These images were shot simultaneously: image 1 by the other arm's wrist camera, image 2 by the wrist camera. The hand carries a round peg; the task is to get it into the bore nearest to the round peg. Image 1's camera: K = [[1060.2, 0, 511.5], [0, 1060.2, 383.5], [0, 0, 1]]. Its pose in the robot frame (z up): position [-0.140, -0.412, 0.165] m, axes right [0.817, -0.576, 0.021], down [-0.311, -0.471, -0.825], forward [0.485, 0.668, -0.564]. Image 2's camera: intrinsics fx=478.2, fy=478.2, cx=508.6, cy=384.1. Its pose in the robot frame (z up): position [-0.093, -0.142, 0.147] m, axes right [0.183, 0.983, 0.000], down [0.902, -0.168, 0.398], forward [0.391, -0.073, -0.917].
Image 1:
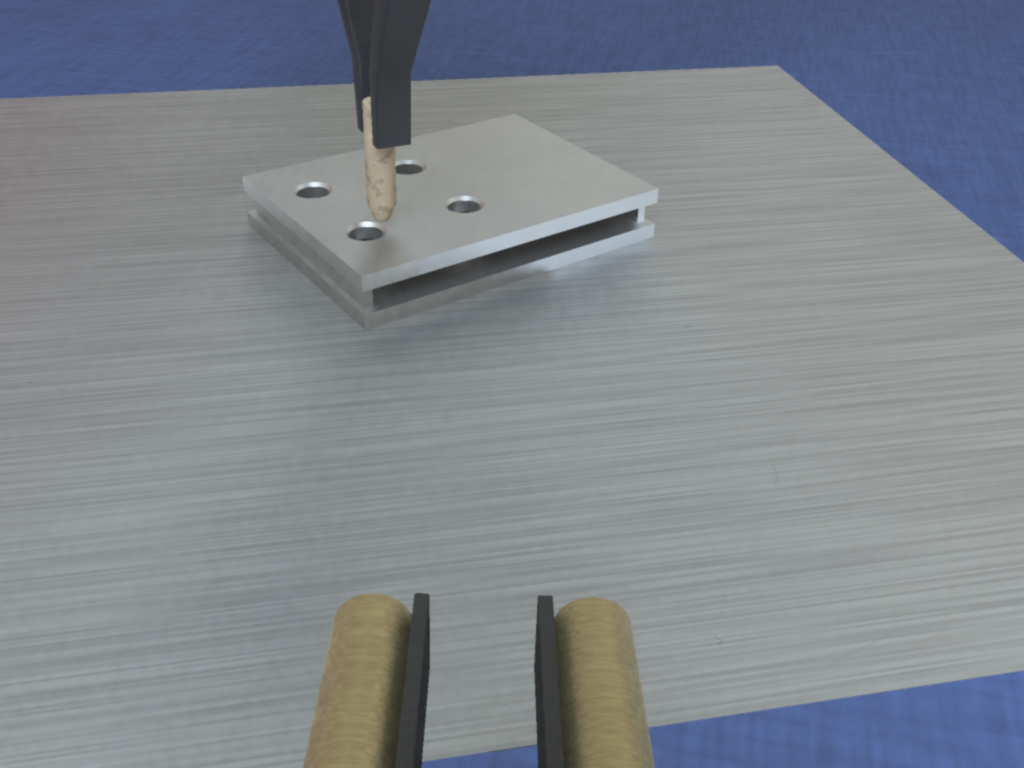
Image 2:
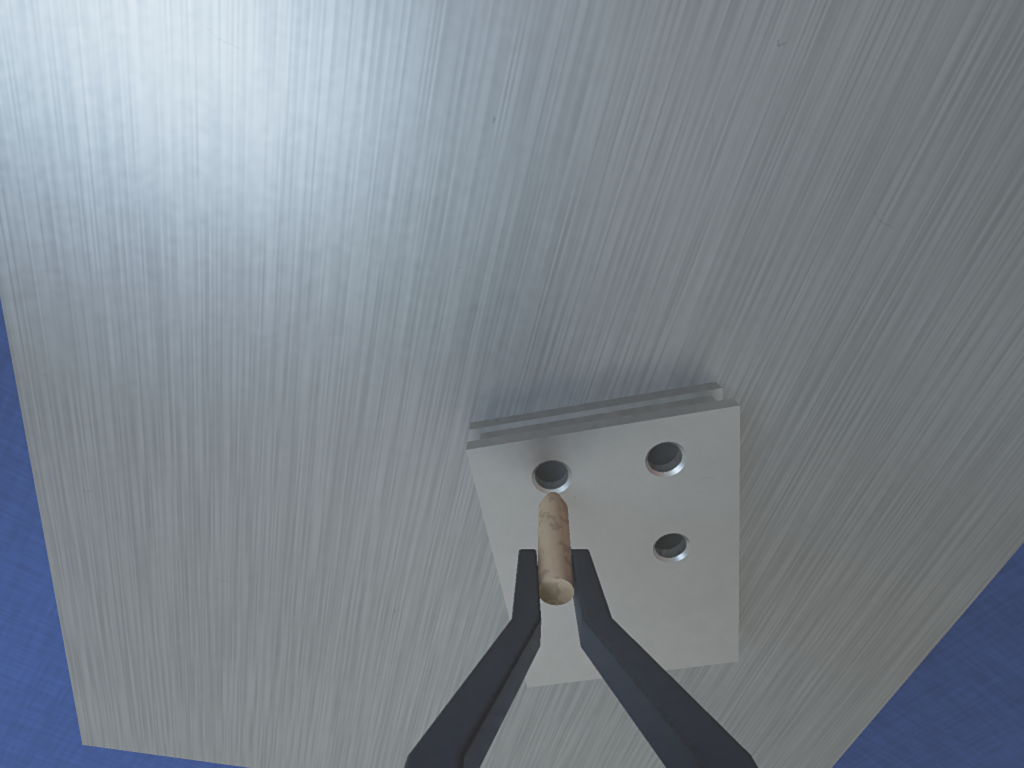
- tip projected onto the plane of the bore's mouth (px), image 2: (551, 491)
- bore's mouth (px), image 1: (365, 231)
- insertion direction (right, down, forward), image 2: [0.00, -0.40, 0.92]
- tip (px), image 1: (382, 217)
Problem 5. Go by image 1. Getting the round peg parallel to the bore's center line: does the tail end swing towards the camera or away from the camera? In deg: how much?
4° away
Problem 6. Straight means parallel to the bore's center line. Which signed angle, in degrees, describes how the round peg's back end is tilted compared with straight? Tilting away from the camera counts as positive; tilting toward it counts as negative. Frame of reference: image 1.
-4°
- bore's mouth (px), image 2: (551, 477)
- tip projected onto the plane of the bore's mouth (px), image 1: (382, 227)
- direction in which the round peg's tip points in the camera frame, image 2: [0.07, -0.39, 0.92]
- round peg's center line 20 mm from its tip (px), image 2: (554, 542)
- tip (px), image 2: (552, 498)
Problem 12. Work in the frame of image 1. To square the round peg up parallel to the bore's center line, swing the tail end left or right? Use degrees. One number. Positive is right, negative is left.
-1
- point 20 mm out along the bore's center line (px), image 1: (362, 170)
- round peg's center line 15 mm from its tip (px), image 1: (380, 173)
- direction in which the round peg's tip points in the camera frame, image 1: [-0.04, 0.79, 0.61]
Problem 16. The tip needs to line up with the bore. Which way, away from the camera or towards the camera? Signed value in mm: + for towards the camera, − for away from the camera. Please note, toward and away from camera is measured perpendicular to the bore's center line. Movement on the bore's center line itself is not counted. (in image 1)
1.8
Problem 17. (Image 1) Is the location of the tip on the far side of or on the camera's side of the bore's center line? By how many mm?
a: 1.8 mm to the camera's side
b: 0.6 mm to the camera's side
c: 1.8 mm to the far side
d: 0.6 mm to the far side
c
